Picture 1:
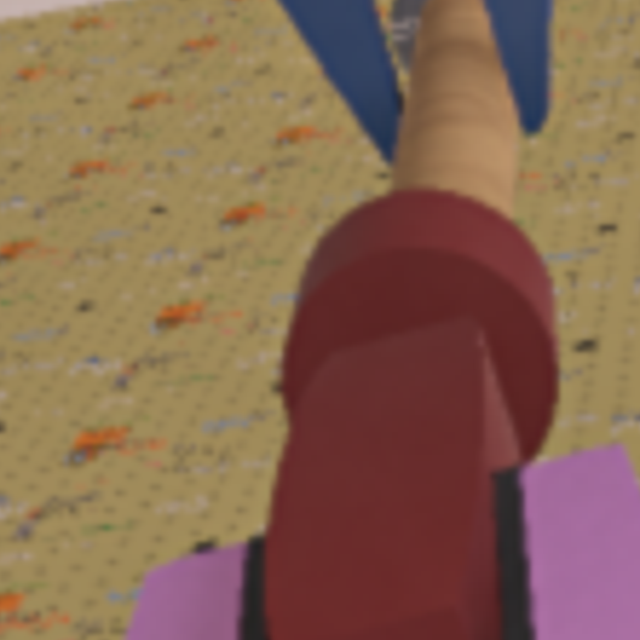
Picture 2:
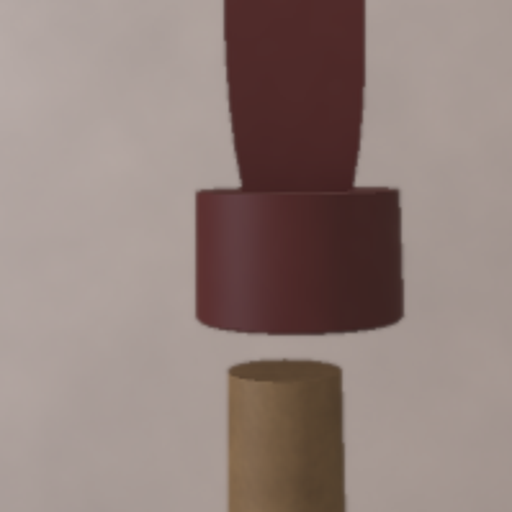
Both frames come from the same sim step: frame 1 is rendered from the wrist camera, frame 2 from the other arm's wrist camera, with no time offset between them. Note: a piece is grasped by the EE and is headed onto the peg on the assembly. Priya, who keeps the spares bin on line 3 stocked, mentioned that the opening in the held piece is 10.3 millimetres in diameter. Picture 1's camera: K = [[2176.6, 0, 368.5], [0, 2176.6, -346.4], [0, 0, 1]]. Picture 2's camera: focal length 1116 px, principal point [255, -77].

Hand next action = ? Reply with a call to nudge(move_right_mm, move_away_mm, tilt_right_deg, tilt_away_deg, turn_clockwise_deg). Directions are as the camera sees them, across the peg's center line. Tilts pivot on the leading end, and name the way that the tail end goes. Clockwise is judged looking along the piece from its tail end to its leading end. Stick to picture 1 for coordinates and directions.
nudge(1.0, -1.3, 0, 0, 0)
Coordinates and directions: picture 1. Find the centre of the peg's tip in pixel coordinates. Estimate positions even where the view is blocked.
[444, 273]
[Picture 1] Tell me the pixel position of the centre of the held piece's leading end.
[426, 312]
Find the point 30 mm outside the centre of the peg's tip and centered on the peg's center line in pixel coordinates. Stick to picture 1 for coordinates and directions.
[425, 474]
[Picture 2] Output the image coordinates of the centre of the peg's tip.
[284, 370]
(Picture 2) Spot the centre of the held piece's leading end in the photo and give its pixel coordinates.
[299, 318]
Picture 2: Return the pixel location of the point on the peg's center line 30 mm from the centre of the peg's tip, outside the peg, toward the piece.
[279, 27]
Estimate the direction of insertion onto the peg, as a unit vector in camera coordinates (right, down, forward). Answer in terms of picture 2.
[0.01, 0.98, -0.19]
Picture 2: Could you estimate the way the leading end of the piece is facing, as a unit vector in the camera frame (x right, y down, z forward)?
[0.01, 0.98, -0.19]
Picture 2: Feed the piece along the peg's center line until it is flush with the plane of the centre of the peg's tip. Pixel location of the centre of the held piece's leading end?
[300, 368]
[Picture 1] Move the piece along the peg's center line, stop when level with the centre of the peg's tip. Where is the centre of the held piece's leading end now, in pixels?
[429, 288]
